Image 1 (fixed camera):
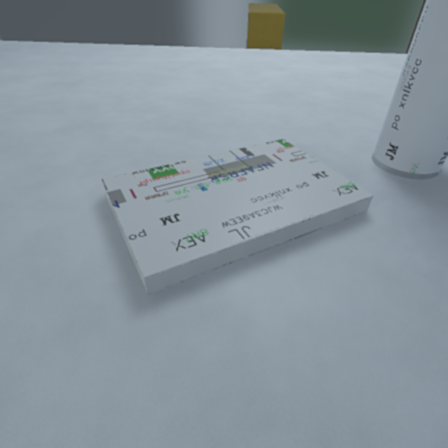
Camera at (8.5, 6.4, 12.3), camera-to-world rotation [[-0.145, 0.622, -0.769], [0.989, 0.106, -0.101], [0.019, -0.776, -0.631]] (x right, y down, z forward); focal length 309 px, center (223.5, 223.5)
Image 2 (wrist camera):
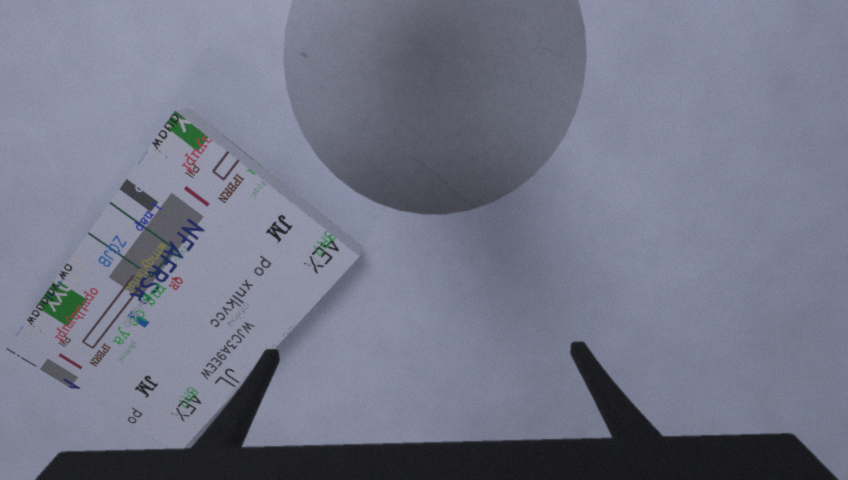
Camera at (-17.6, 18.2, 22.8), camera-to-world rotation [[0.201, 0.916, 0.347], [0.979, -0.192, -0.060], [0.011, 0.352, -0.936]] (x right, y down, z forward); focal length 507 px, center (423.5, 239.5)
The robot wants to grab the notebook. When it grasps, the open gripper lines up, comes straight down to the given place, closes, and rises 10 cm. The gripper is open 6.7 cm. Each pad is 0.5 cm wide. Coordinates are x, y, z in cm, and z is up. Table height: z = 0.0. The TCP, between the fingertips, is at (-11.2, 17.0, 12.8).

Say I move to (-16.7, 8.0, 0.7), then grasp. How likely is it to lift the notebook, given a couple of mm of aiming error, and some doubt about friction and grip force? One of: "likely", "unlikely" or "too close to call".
unlikely
